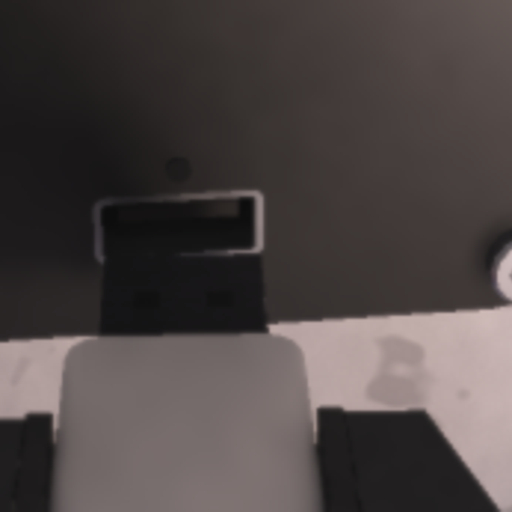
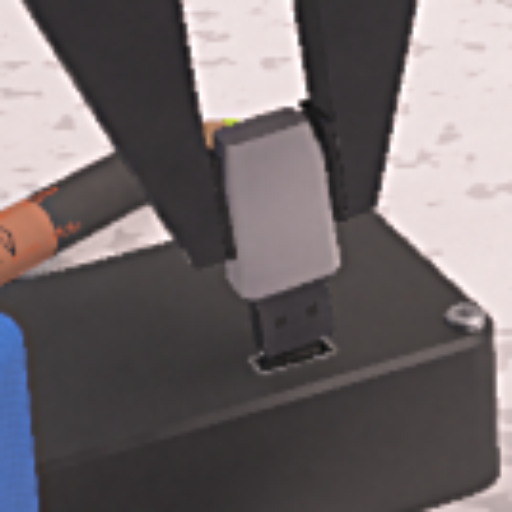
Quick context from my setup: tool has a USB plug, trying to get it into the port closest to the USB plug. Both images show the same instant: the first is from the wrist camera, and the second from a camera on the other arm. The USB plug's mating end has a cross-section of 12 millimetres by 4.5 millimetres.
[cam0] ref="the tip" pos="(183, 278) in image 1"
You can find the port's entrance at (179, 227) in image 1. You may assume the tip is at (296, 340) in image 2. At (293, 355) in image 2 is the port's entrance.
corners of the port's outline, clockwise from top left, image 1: (100, 205), (256, 195), (256, 248), (102, 258)
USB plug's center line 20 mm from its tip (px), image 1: (185, 470)
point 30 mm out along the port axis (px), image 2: (277, 185)
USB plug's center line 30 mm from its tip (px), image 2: (267, 172)
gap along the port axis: 0.38 cm
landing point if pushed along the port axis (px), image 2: (298, 361)
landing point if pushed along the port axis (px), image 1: (179, 249)

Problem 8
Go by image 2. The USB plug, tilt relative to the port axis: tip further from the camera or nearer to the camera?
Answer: further

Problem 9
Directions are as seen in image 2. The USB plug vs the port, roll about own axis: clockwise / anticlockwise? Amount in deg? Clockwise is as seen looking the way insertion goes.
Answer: 0 degrees

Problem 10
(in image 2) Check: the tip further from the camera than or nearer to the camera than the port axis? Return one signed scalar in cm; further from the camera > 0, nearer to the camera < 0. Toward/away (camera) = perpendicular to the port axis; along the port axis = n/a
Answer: -0.19

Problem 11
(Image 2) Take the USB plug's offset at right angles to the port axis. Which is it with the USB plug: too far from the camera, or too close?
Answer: Too close to the camera, 1.9 mm.

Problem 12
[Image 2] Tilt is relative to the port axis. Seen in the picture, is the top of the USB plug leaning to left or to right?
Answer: left

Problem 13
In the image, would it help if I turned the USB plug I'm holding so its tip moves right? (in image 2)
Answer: No

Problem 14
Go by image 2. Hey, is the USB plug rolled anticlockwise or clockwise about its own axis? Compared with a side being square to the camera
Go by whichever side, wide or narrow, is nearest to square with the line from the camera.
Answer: anticlockwise
